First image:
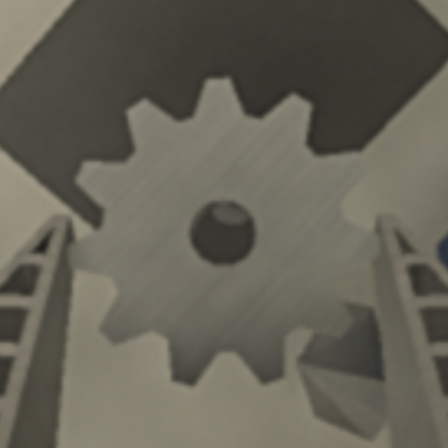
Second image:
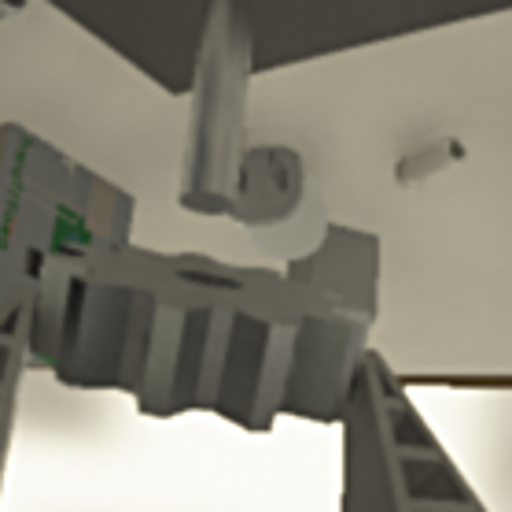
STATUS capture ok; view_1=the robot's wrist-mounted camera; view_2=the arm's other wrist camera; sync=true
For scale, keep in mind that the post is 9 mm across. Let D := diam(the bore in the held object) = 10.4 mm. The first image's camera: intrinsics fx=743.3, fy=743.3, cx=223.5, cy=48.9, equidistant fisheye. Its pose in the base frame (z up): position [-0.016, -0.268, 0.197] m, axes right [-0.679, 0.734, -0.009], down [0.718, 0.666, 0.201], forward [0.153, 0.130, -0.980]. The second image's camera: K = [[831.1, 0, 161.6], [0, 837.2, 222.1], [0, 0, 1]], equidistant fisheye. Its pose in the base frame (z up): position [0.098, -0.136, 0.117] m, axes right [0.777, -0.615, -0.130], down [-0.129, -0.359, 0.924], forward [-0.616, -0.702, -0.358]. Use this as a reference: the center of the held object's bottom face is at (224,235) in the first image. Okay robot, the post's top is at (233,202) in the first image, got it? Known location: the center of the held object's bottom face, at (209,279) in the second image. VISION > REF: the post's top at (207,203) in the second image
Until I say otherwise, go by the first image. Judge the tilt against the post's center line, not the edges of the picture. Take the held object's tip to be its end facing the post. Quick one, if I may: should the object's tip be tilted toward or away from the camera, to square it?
Toward

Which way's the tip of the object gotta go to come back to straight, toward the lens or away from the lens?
Toward
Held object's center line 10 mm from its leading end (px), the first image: (223,233)
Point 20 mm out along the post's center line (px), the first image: (233,250)
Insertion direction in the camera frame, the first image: [0.01, -0.20, 0.98]
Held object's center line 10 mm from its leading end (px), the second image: (197,344)
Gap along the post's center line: 12.3 mm
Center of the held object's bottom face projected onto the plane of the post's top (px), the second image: (218,203)
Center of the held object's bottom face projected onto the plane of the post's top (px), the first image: (225,207)

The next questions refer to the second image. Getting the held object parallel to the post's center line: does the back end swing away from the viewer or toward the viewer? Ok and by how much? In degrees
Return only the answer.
27 degrees toward

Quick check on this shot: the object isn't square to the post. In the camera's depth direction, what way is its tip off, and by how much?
Toward the camera, 27°
